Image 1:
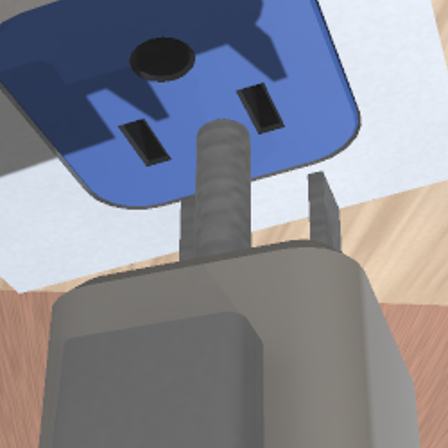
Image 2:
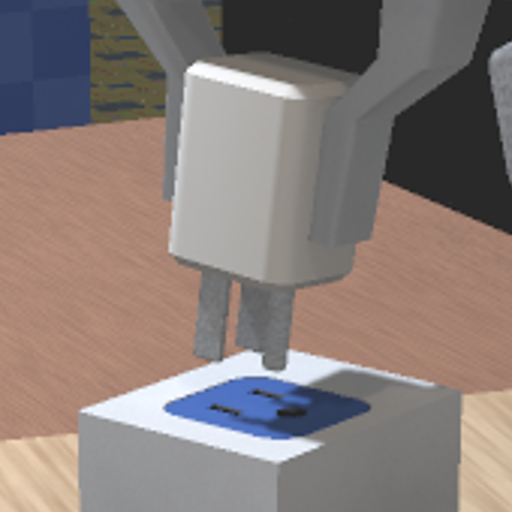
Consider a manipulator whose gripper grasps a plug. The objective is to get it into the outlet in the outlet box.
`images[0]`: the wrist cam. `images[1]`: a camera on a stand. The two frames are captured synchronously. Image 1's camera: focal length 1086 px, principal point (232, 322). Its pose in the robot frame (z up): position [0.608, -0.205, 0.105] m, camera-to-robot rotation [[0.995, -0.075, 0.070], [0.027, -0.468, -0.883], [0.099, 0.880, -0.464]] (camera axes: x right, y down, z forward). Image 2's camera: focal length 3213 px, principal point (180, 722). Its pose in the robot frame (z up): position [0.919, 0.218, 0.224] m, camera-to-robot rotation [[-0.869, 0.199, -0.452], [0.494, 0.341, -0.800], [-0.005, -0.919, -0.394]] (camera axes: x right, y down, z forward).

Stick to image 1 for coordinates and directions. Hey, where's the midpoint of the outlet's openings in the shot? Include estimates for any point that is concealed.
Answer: (184, 97)
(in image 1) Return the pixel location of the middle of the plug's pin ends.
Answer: (244, 170)
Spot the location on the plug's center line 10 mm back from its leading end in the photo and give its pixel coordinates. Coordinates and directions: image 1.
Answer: (244, 260)
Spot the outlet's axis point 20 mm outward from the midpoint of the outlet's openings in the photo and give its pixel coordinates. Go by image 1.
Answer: (202, 270)
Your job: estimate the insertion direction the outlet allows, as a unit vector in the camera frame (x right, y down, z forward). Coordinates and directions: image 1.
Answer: [-0.10, -0.88, 0.46]
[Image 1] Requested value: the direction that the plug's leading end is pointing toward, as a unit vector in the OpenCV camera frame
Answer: [0.00, -0.87, 0.49]
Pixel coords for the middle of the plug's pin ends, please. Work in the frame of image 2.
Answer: (249, 361)
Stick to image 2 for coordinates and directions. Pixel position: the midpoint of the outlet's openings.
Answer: (267, 406)
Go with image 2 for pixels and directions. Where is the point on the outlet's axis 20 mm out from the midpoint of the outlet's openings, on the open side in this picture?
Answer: (268, 306)
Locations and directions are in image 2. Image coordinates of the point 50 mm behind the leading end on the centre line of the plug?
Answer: (278, 99)
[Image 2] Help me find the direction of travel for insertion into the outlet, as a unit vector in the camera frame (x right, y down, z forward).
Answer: [0.00, 0.92, 0.39]
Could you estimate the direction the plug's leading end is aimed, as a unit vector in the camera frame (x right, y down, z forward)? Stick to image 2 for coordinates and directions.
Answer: [-0.10, 0.92, 0.37]
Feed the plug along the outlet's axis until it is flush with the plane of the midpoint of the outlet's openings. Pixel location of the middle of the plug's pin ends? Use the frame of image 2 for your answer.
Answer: (249, 412)
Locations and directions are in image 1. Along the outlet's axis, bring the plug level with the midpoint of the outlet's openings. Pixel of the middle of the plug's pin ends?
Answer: (233, 85)
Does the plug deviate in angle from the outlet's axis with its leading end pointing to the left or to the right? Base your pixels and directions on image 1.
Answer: Right
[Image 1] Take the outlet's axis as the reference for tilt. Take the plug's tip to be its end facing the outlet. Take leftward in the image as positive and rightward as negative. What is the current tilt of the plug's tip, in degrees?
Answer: -6°
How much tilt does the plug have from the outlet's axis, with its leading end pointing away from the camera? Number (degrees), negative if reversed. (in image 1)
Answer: 2
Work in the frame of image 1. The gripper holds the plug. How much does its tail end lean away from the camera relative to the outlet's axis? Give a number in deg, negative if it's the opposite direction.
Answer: -2
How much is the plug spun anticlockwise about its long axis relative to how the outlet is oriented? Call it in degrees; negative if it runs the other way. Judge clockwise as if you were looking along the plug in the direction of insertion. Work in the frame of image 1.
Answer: 0
